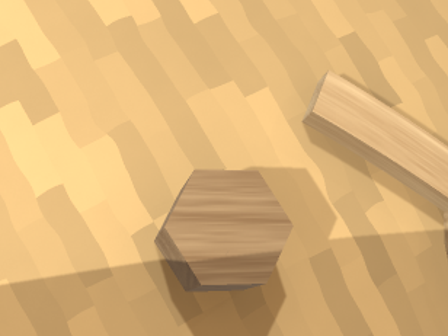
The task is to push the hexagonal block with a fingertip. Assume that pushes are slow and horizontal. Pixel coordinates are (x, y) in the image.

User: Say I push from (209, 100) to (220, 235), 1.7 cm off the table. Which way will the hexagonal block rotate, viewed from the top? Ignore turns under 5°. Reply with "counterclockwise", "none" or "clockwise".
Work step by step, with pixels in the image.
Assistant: In the image, it goes mostly down.
The center of mass is at (220, 233).
The push's line passes through the center of mass.
Pushing down, through the center of mass, slides it with almost no turn.
Answer: none
